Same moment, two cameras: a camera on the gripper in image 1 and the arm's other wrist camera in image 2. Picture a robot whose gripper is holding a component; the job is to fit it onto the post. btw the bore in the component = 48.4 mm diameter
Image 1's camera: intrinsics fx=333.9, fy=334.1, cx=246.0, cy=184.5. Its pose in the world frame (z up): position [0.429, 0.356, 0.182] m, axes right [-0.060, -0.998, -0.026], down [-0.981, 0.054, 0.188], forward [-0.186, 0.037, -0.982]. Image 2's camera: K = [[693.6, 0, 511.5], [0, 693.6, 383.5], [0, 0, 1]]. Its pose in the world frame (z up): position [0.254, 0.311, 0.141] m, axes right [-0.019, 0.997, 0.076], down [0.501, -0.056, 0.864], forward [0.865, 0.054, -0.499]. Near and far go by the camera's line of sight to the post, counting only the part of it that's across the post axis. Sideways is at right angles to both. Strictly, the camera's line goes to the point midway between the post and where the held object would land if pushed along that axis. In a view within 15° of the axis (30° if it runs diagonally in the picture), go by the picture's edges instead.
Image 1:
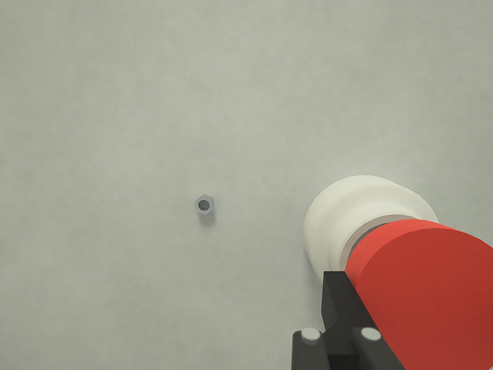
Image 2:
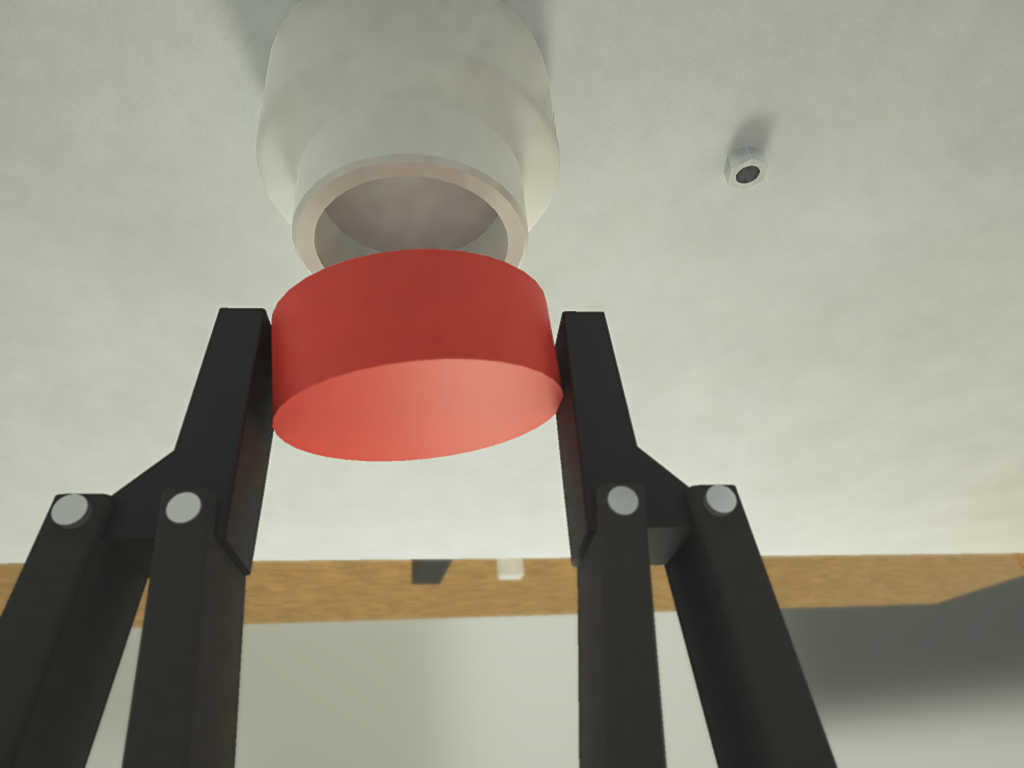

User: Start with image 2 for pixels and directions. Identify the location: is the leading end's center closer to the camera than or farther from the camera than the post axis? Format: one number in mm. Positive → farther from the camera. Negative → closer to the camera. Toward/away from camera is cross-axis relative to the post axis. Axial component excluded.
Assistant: 0.0
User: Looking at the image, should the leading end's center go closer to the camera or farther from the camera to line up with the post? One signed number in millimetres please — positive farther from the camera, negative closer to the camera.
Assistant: 0.0
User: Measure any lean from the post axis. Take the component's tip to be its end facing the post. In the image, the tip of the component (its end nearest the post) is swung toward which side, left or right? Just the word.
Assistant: left
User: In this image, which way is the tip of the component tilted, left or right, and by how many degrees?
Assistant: Left, 5 degrees
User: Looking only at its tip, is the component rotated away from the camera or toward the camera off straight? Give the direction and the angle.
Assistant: Toward the camera, 8°
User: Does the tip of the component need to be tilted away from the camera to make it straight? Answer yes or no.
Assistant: yes
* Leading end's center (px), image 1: (412, 286)
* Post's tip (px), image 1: (392, 265)
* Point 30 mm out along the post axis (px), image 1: (426, 301)
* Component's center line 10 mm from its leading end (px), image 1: (423, 296)
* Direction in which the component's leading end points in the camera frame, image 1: [0.10, -0.05, 0.99]
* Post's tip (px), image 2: (413, 248)
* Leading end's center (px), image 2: (413, 323)
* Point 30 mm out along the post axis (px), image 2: (413, 373)
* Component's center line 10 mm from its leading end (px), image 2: (418, 371)
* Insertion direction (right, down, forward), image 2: [-0.08, -0.86, 0.50]
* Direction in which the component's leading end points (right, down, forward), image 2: [-0.14, -0.92, 0.37]
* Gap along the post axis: 18.8 mm
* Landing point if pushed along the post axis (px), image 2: (413, 248)
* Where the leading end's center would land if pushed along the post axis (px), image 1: (392, 265)
